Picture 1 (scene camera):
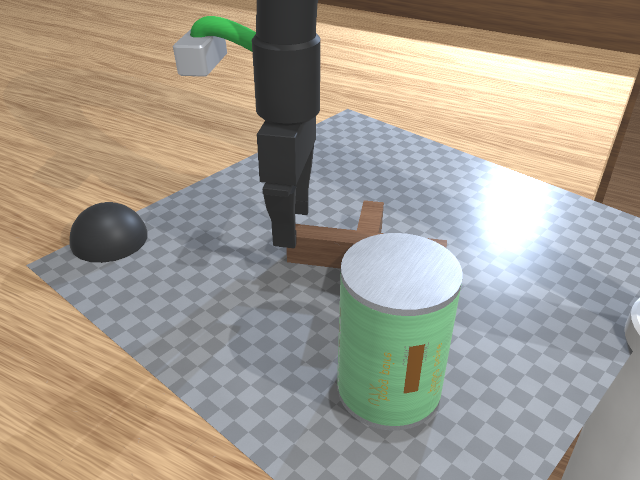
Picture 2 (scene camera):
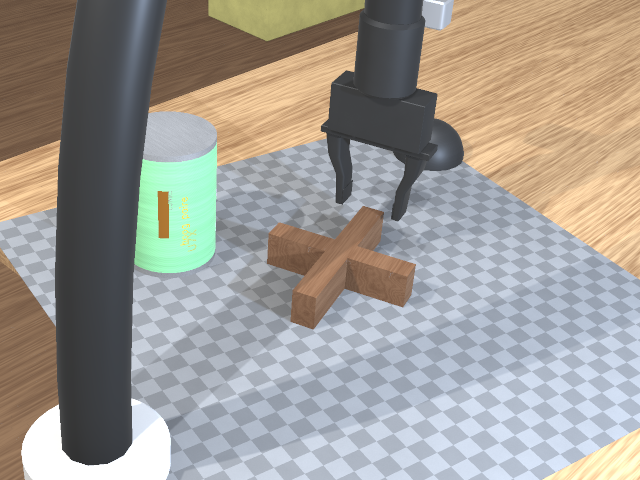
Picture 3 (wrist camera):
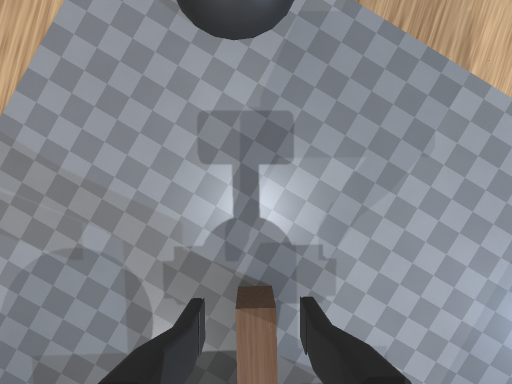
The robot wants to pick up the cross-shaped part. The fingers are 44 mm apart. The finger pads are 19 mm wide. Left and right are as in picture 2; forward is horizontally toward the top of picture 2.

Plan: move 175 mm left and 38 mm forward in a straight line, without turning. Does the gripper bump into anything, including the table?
No.
